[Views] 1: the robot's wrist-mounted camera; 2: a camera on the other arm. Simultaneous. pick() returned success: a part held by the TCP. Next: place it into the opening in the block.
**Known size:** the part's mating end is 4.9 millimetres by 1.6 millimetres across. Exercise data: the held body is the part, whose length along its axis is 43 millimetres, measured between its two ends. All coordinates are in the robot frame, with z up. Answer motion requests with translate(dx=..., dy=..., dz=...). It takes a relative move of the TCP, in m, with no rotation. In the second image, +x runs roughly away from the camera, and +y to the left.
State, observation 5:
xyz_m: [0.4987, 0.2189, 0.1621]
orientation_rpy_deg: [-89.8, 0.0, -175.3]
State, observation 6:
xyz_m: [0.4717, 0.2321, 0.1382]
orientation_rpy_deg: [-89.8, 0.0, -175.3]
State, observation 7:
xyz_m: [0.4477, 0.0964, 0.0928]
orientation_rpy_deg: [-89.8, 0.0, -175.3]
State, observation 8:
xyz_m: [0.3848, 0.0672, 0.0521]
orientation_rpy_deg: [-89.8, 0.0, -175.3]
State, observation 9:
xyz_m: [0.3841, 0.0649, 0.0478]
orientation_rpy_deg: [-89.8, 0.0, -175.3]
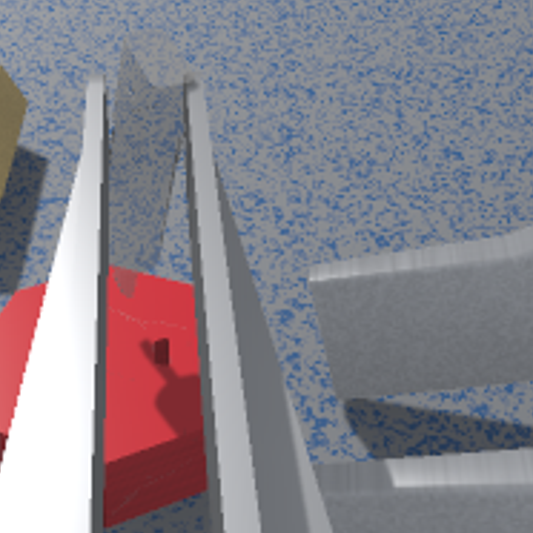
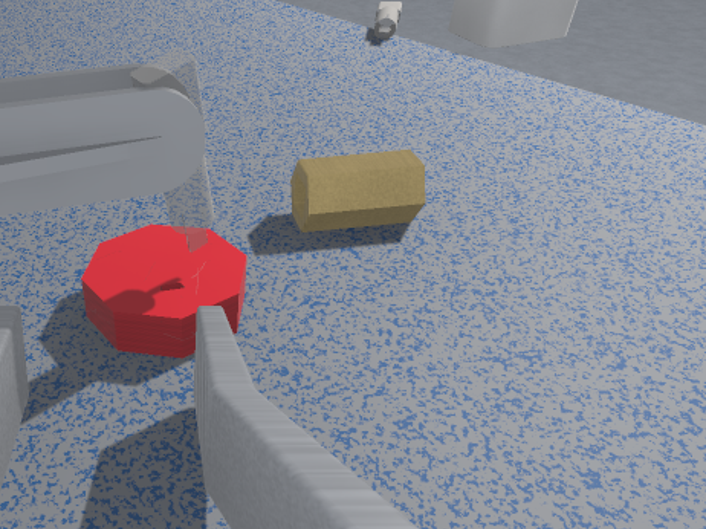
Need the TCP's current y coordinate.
0.0649 m
